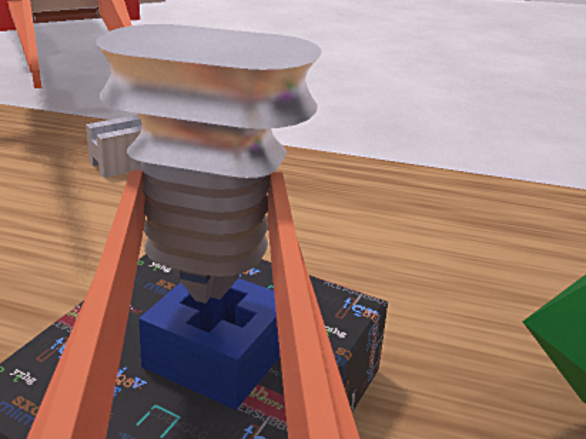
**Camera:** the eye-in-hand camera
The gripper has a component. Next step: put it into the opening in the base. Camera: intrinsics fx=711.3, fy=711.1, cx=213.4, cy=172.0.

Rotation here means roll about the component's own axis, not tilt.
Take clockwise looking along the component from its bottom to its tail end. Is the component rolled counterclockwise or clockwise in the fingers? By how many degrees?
counterclockwise, 19°

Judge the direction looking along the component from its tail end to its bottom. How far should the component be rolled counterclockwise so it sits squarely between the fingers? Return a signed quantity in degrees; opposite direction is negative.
19

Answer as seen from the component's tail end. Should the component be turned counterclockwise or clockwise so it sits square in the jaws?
counterclockwise

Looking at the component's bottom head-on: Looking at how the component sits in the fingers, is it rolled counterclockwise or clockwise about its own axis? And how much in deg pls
counterclockwise, 19°
